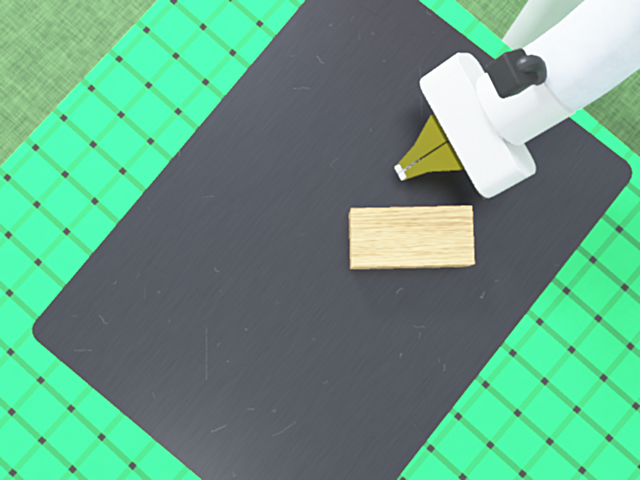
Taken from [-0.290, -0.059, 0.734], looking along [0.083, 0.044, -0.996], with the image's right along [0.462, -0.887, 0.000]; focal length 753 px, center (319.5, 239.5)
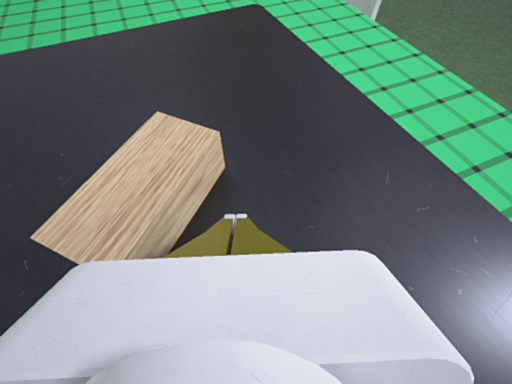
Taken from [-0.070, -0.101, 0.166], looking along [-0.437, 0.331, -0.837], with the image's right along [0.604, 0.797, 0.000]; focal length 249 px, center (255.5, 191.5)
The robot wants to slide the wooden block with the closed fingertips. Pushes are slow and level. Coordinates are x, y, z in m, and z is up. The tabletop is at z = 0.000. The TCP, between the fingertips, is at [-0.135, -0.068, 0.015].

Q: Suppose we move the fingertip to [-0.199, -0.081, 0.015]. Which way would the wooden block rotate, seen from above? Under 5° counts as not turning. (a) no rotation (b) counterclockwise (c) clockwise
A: b
